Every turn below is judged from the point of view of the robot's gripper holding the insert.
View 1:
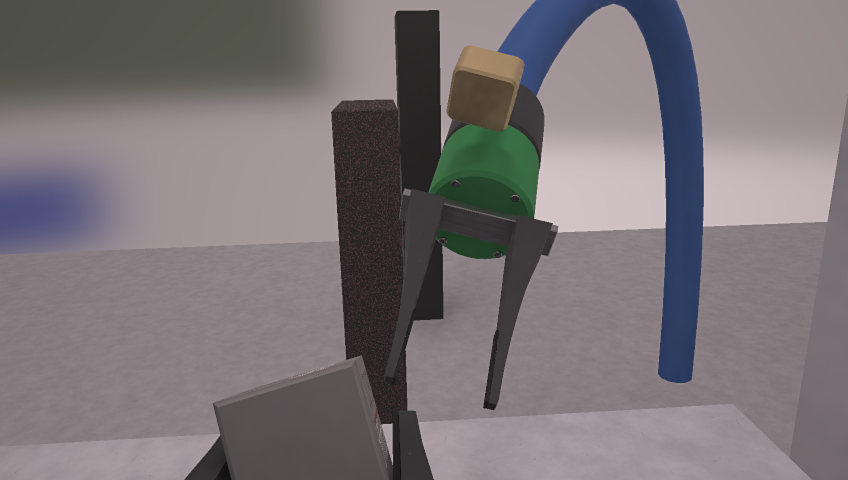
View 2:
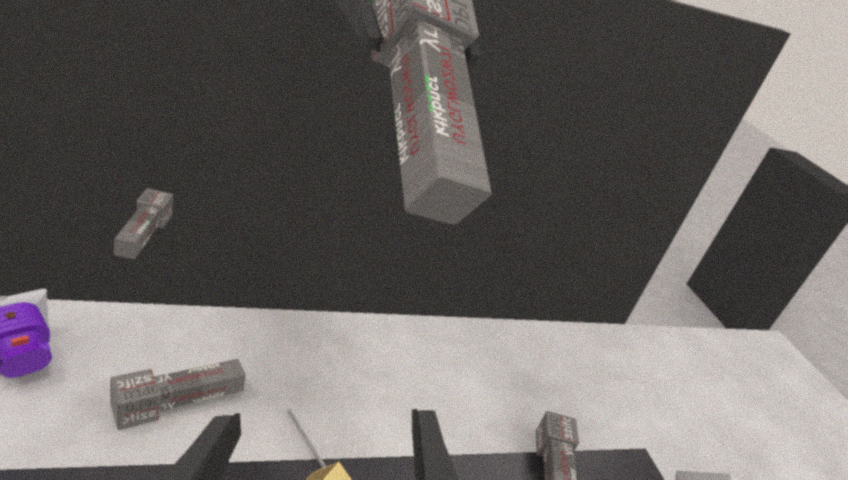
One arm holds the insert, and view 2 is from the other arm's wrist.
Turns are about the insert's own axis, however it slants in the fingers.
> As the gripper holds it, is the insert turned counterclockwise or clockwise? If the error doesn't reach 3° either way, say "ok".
counterclockwise

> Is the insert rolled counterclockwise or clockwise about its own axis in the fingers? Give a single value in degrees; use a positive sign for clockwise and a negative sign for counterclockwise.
-16
